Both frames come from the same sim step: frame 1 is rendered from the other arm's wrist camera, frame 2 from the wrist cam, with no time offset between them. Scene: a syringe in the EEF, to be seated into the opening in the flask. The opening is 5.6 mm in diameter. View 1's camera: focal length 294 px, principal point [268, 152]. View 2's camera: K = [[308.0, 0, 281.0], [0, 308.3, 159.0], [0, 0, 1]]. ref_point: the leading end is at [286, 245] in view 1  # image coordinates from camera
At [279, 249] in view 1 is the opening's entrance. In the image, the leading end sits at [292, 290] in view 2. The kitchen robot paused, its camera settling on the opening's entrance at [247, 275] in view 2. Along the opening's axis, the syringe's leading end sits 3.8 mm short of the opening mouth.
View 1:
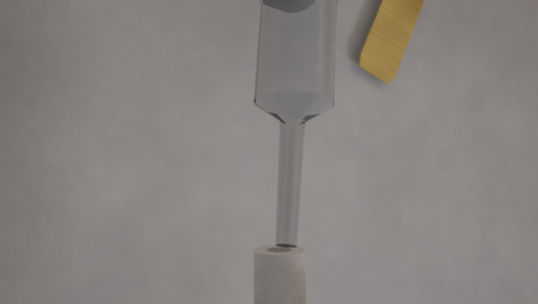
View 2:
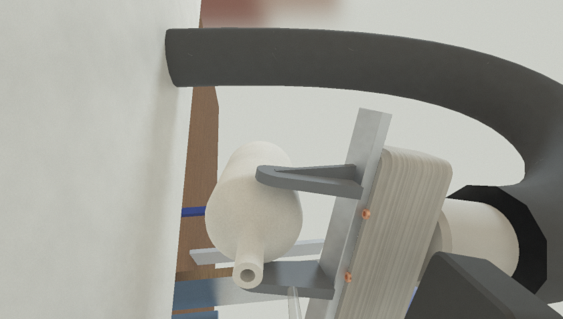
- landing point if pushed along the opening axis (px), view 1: [286, 270]
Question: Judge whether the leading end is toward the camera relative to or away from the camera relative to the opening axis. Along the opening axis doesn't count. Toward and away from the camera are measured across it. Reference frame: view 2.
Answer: away
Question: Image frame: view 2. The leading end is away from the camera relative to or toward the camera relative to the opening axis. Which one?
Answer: away
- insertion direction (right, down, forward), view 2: [-0.03, -0.26, 0.96]
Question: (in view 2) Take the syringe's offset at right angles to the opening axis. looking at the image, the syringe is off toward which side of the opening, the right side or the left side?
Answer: the right side
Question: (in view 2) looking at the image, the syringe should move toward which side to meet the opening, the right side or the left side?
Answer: the left side
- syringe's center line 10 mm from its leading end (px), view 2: [294, 309]
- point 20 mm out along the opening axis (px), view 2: [242, 317]
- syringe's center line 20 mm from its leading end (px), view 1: [292, 125]
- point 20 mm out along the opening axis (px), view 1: [278, 157]
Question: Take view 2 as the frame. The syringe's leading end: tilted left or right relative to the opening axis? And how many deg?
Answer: 0°
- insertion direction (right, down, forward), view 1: [0.01, 0.99, -0.13]
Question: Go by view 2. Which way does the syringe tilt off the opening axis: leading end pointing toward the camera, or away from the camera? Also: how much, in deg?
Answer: 4° away
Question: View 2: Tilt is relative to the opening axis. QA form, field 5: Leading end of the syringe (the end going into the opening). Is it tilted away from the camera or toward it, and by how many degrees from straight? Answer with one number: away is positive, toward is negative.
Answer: 4°
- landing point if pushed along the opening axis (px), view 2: [291, 283]
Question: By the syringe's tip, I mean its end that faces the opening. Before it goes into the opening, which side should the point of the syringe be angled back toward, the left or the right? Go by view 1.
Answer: It should be angled back toward the right.
